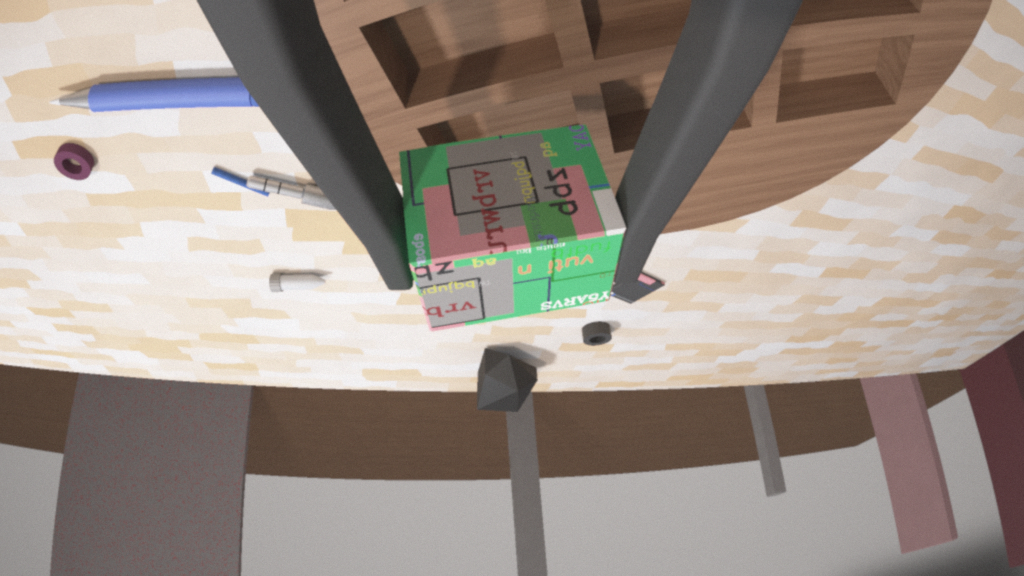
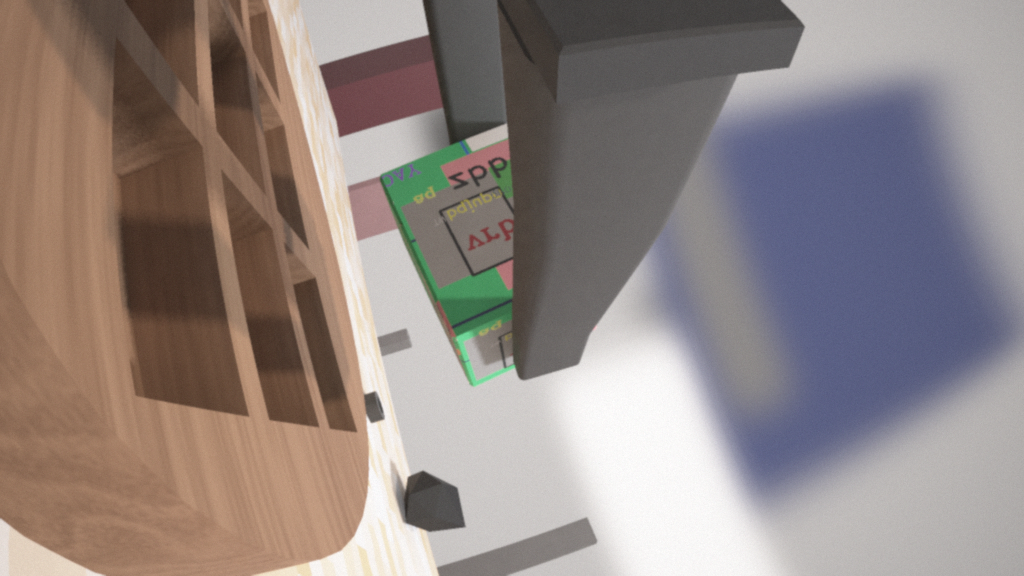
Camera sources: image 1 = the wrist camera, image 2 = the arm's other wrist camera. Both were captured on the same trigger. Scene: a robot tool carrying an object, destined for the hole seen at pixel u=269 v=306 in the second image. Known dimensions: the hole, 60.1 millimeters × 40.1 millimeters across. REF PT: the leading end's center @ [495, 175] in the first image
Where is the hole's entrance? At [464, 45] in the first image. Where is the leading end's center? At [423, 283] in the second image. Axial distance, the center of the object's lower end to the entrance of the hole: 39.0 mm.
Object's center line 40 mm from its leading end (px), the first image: [519, 278]
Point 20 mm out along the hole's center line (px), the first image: [465, 82]
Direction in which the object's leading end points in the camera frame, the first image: [-0.19, -0.83, 0.53]
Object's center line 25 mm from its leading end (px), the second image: [502, 248]
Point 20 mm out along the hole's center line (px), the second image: [343, 283]
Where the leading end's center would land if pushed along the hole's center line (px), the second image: [296, 322]
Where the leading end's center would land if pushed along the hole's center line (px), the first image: [490, 96]

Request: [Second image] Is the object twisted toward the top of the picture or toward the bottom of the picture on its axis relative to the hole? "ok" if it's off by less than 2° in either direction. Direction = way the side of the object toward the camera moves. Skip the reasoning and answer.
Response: Up

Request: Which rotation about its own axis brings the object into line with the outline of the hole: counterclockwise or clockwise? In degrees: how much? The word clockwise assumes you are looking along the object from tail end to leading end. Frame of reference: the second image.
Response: Counterclockwise, 14.5°

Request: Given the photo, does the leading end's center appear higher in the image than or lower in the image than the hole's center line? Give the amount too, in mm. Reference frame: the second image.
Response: Lower, 6.3 mm

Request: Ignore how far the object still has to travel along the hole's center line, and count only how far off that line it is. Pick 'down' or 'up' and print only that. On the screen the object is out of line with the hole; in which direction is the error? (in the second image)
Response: down

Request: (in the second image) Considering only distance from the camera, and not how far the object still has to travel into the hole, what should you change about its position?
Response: Move it closer to the camera

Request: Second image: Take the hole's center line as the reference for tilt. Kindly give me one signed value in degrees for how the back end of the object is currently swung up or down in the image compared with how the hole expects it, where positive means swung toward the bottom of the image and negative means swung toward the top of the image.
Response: -6.7°

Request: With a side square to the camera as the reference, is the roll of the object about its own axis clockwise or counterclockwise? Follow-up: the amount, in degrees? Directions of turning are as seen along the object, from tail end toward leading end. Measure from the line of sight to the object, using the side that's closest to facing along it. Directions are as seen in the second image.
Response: Clockwise, 31.2°

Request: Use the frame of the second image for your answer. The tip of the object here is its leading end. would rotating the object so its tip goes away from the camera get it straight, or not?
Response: yes

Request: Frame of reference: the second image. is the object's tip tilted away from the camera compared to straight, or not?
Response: no
